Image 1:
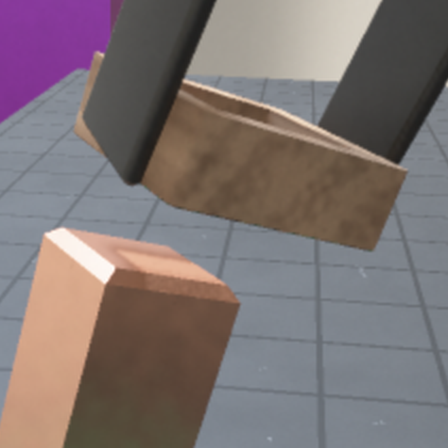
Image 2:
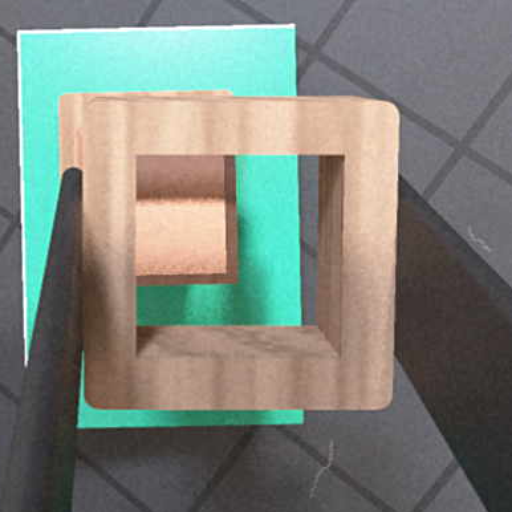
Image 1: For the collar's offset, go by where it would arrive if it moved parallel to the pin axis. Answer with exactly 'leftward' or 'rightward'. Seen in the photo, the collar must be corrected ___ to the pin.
leftward
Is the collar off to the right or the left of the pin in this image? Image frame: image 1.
The right
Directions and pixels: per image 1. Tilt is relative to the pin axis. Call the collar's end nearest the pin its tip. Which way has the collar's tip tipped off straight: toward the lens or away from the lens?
Away from the lens, by 3°.
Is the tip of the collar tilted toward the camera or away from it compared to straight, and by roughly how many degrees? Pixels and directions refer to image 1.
Away from the camera, 3°
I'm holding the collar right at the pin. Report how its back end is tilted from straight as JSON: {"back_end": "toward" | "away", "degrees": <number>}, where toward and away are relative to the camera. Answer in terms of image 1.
{"back_end": "toward", "degrees": 3}
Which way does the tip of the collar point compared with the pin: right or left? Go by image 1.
Left
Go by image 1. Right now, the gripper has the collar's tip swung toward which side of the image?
Left
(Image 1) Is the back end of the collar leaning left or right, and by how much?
Right, 2°
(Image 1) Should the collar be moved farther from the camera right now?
No
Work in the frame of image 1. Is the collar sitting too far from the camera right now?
Yes
